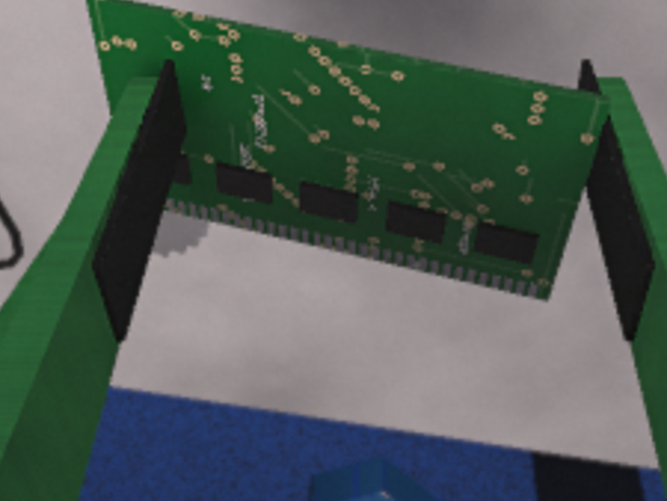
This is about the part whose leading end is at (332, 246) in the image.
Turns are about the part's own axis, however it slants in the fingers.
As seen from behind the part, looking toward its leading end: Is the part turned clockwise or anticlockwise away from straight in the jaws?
Clockwise
